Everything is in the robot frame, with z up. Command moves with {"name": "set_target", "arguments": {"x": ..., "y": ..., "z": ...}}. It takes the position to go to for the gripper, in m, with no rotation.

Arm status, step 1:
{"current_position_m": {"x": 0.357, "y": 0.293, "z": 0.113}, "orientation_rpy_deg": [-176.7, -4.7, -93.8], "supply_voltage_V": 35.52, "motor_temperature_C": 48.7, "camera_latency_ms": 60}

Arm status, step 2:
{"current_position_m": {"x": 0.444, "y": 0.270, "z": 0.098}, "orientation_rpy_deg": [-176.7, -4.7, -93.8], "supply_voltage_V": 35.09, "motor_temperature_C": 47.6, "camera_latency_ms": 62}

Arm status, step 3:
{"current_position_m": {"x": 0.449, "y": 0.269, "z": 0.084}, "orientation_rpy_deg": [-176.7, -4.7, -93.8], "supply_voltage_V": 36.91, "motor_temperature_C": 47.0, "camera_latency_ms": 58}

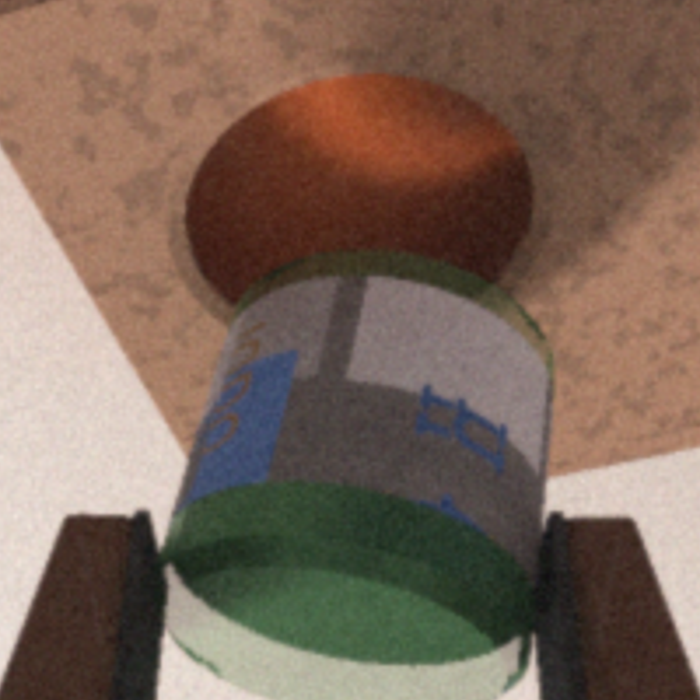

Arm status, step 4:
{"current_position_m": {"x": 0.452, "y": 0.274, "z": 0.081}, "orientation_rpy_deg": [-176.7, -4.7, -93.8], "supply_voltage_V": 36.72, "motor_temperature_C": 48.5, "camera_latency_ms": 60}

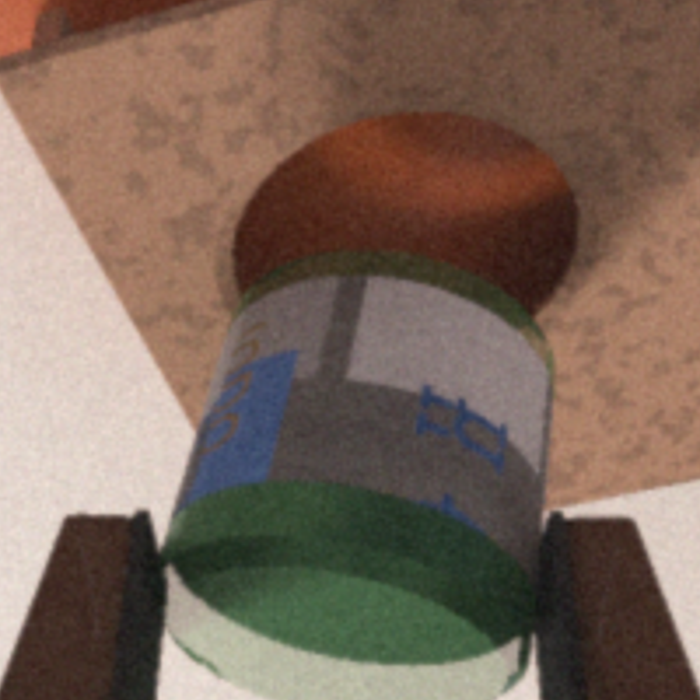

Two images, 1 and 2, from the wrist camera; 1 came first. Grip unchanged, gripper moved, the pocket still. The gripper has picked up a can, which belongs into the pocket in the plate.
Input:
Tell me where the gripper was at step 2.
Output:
{"x": 0.444, "y": 0.270, "z": 0.098}

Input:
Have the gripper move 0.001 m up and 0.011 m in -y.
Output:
{"name": "set_target", "arguments": {"x": 0.452, "y": 0.263, "z": 0.082}}
